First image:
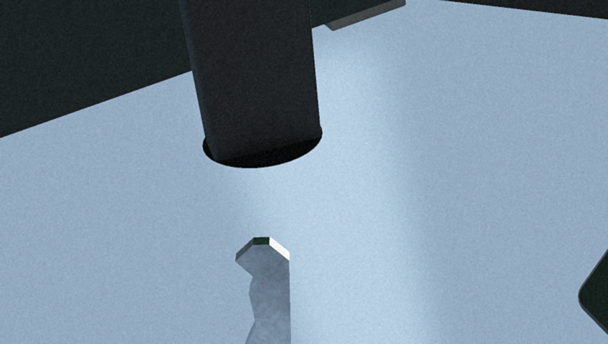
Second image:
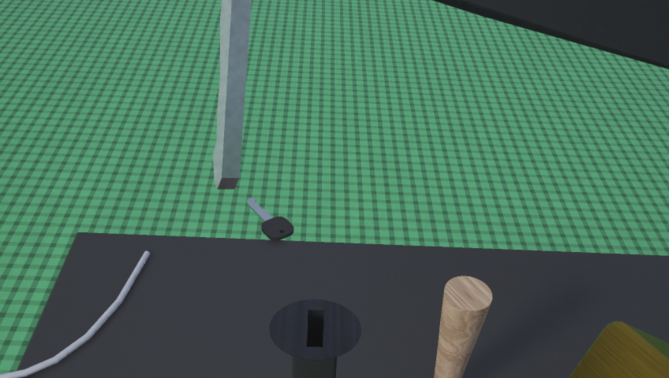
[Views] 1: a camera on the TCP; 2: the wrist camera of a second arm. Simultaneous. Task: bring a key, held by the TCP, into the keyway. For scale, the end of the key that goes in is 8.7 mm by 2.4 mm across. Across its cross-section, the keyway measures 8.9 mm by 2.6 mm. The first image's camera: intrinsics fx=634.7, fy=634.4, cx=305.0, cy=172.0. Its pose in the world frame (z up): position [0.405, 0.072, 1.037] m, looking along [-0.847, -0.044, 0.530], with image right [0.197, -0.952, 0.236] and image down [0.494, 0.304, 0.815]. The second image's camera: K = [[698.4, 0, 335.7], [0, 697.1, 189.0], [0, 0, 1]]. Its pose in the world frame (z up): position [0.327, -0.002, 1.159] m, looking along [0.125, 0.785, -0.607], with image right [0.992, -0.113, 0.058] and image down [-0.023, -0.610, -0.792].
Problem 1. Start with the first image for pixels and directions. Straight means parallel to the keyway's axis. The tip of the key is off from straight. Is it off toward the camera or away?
away
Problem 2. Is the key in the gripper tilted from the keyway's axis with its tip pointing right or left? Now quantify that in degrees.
right, 5.5°
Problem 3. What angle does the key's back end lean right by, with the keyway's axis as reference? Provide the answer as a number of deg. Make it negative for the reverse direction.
-5.5
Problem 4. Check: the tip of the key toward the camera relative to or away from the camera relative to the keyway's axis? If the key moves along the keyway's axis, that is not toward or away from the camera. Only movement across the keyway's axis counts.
away
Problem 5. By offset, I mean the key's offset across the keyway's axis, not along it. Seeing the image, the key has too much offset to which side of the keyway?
The left
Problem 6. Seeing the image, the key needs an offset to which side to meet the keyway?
The right
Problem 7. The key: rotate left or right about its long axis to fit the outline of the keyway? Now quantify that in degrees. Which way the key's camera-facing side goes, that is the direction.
right, 16.2°
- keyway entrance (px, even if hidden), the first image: [262, 136]
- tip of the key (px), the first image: [261, 240]
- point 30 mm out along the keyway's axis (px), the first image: [288, 317]
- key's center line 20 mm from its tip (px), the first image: [266, 339]
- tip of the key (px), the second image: [224, 185]
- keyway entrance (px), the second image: [315, 328]
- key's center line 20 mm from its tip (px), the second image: [232, 45]
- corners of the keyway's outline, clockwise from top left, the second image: [308, 310], [324, 310], [323, 347], [306, 346]
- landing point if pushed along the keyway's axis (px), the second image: [230, 325]
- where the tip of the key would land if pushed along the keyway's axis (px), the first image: [238, 95]
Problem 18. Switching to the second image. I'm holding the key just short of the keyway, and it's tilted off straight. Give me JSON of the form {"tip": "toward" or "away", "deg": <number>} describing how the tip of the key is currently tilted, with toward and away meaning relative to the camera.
{"tip": "toward", "deg": 6.0}
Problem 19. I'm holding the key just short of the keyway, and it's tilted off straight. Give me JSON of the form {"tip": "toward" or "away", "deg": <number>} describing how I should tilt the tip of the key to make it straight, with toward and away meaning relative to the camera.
{"tip": "away", "deg": 6.0}
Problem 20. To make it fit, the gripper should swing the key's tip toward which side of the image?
Right
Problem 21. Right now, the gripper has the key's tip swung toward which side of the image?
Left
